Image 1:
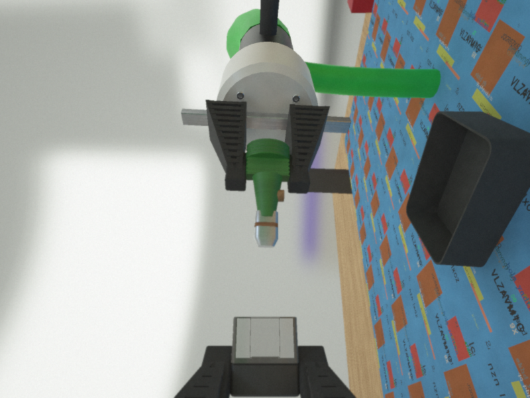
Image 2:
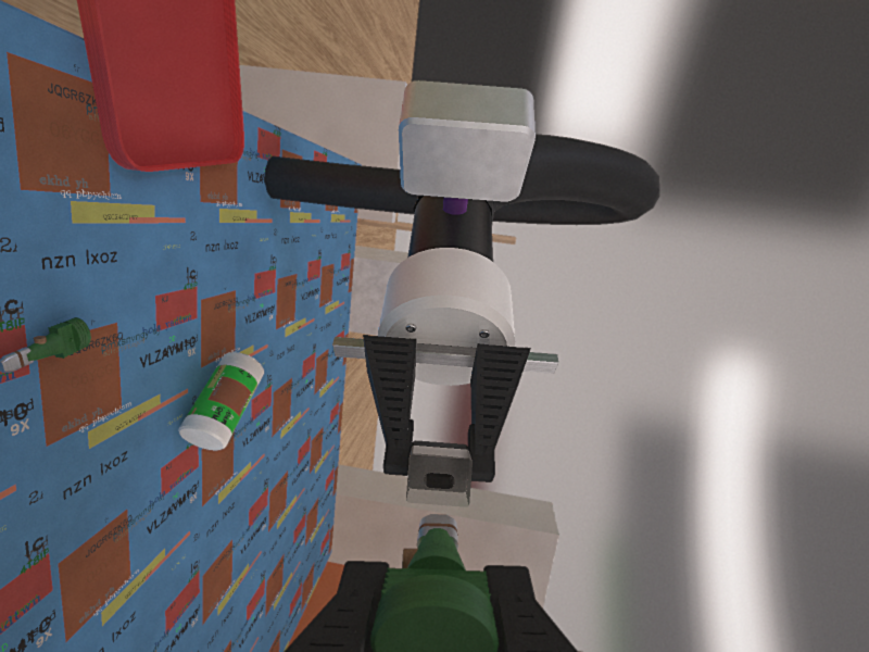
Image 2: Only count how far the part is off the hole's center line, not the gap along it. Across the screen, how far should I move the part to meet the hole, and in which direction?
0.7 mm to the right

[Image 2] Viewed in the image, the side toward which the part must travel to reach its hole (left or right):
Right

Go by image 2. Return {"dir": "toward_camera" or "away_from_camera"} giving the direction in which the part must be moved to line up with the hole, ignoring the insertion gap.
{"dir": "toward_camera"}

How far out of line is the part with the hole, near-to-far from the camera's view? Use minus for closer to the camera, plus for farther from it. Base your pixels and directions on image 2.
+2.3 mm

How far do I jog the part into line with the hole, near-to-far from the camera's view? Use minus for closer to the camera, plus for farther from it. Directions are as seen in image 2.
-2.3 mm

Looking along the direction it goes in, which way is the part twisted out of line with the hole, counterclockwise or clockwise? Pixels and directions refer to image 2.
It's twisted 3° counterclockwise out of line.
